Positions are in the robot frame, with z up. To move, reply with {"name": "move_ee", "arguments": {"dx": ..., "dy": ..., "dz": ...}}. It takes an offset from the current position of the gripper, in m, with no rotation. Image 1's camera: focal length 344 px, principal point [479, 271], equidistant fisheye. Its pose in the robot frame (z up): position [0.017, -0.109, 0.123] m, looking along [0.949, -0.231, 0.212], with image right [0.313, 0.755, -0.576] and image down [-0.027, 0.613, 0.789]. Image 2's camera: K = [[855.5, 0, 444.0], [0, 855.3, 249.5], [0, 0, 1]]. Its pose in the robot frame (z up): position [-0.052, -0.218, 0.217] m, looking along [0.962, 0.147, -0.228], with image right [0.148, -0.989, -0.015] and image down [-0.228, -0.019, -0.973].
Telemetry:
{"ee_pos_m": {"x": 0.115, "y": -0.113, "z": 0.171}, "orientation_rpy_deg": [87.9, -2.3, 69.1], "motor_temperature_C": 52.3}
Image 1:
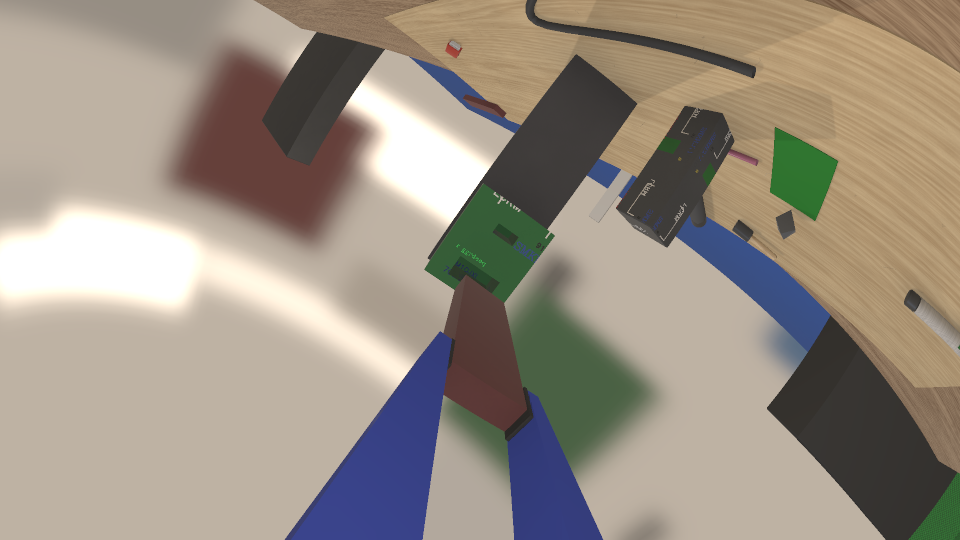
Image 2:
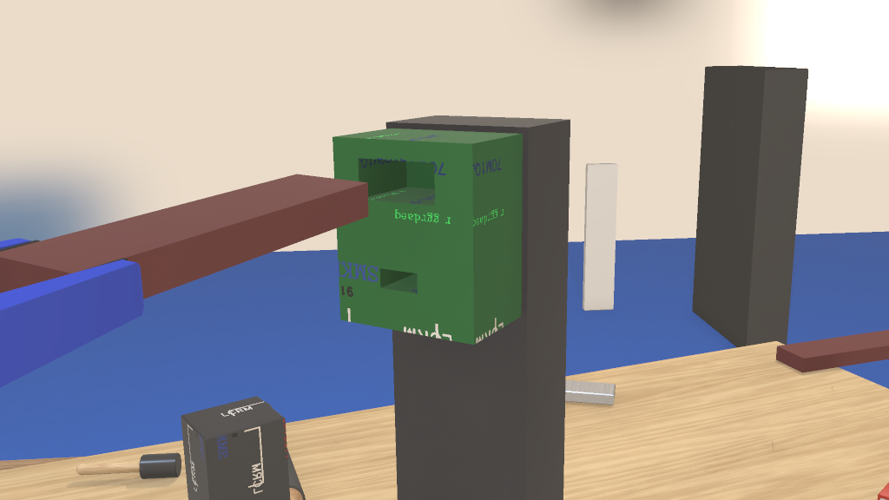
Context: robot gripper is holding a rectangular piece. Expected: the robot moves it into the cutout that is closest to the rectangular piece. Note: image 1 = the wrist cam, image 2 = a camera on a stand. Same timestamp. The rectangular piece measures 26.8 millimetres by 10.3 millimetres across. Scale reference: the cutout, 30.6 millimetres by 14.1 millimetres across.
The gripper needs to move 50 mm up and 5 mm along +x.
{"name": "move_ee", "arguments": {"dx": 0.005, "dy": 0.000, "dz": 0.050}}

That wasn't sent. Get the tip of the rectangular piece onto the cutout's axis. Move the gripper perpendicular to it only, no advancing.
{"name": "move_ee", "arguments": {"dx": -0.002, "dy": -0.004, "dz": 0.000}}
